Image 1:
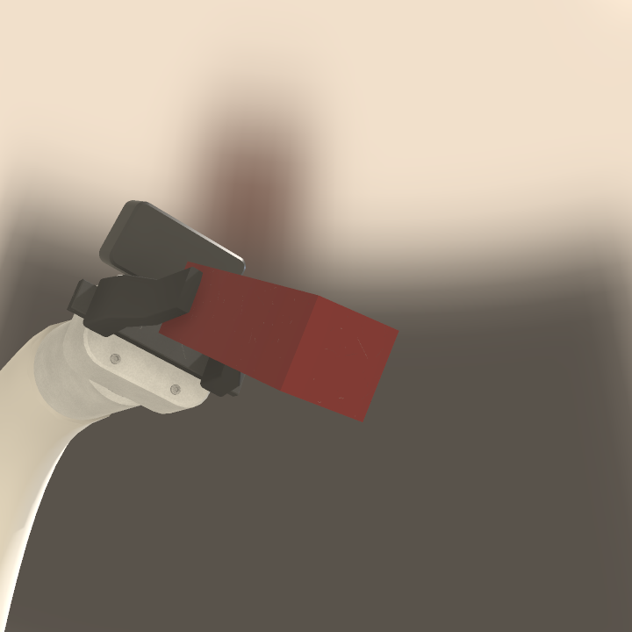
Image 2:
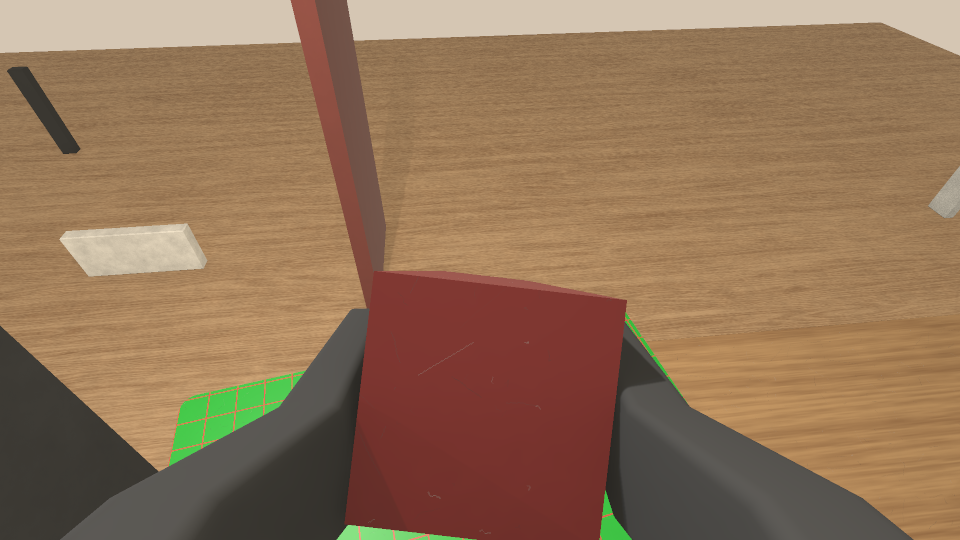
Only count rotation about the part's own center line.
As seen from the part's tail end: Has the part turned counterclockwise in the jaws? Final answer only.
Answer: No

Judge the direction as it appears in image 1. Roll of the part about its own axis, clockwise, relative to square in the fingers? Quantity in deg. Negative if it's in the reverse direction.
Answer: -7

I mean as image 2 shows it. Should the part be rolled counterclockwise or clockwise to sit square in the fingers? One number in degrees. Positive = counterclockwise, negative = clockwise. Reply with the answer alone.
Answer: 7

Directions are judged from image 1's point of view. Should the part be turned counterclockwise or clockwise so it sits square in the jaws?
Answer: Clockwise
